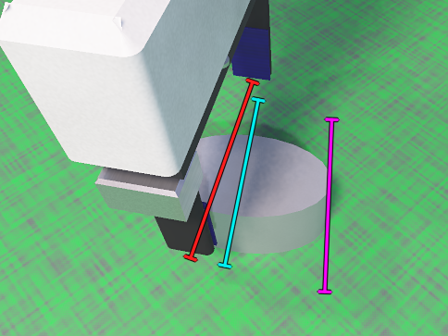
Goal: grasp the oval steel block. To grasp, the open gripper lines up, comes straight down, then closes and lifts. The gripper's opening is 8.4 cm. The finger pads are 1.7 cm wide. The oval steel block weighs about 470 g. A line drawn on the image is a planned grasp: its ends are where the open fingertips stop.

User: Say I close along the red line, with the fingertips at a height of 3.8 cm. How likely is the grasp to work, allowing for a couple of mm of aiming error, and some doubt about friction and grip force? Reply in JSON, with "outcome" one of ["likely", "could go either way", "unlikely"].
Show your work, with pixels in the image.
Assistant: Open fingertips: [190, 258] and [252, 81]
Way in: clear.
Between the pads: nothing. They close 0.9 cm short of it.
Answer: {"outcome": "unlikely"}
